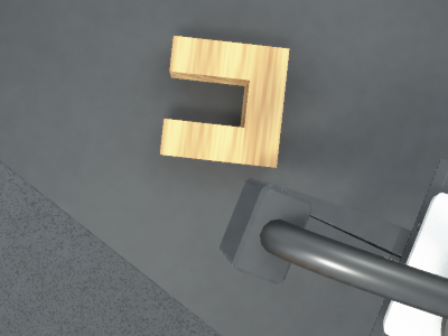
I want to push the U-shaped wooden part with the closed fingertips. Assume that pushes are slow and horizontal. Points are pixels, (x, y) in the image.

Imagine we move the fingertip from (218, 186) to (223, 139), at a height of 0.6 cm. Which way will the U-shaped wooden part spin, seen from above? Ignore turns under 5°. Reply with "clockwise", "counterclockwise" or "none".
none
